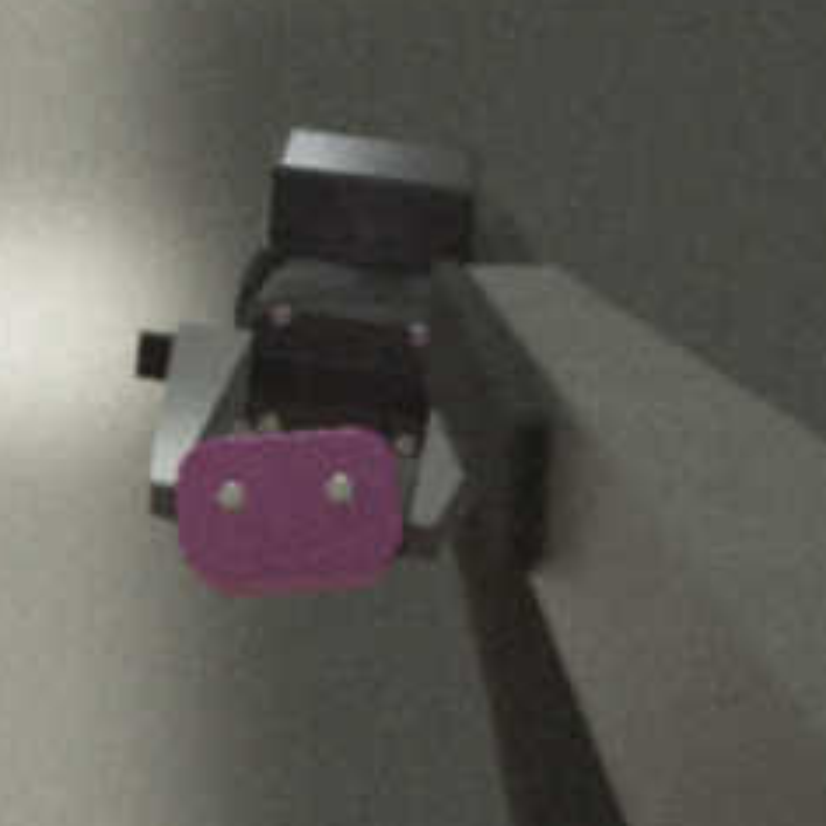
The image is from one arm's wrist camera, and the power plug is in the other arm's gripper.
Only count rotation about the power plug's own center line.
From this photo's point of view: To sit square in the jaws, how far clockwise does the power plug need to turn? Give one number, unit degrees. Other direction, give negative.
13.3
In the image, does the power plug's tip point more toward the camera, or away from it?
toward
